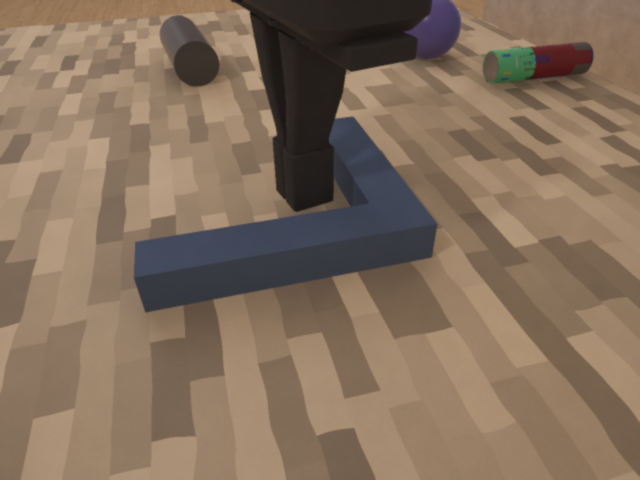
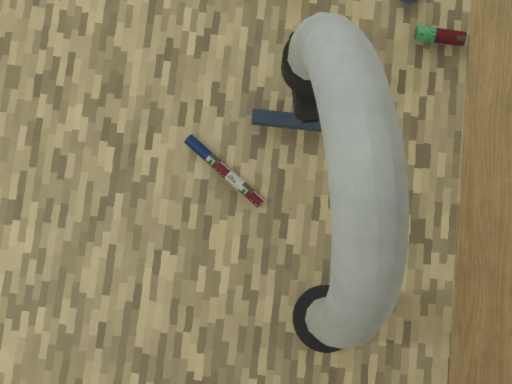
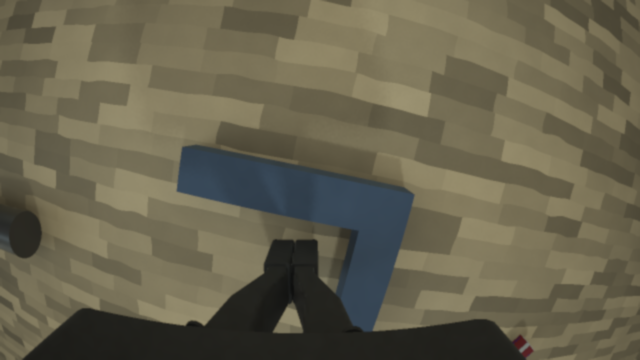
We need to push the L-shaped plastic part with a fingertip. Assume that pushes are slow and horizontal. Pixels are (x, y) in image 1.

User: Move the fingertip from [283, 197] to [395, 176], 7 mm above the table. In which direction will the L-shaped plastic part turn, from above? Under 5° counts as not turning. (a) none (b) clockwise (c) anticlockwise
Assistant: b
